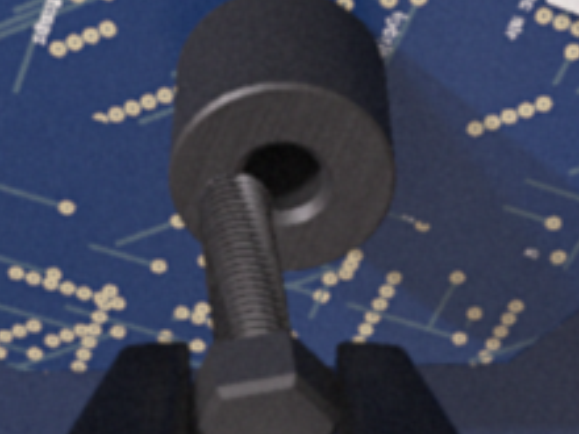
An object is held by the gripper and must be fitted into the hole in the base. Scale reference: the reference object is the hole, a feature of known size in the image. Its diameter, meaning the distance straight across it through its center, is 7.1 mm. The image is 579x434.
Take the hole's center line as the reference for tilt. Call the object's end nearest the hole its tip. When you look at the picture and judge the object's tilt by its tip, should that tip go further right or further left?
The tip should go further right.
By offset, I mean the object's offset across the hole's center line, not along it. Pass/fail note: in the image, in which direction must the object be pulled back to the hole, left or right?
Right
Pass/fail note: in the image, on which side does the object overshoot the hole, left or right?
Left
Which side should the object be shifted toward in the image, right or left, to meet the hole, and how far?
Right, 4.1 mm
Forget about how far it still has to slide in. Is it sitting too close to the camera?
Yes
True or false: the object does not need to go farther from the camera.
False
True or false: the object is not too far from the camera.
True
